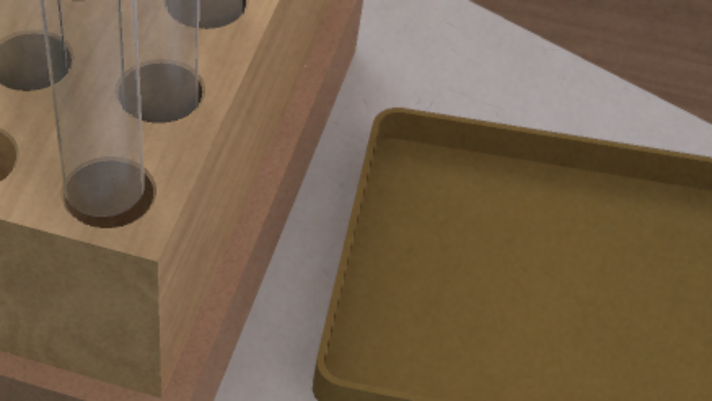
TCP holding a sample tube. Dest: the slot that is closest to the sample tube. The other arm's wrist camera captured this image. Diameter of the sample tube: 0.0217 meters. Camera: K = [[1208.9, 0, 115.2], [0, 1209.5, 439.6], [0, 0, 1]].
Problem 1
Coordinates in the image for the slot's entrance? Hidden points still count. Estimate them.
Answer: (108, 191)

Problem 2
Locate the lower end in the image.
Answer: (104, 188)

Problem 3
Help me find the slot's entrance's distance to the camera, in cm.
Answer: 33.3 cm

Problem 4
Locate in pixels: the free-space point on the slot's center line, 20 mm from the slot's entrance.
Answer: (104, 137)

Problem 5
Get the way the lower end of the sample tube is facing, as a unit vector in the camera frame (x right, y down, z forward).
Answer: [0.05, 0.52, 0.85]

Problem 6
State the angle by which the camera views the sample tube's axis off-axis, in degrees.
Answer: 43.3°

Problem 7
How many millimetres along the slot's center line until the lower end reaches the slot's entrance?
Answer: 1 mm

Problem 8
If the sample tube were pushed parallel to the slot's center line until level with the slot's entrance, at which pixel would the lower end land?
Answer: (104, 192)

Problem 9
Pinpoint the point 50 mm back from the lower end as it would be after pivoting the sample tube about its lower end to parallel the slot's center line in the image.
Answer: (92, 40)

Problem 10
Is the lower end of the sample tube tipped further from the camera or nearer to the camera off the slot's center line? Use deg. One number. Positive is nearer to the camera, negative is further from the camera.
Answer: 0.5

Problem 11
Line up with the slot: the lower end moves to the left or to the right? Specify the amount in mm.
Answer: right, 1 mm

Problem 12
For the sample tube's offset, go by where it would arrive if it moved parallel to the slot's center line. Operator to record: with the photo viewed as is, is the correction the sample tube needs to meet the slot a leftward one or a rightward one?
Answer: Rightward

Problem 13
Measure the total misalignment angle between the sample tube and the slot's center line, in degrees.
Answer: 0.5°
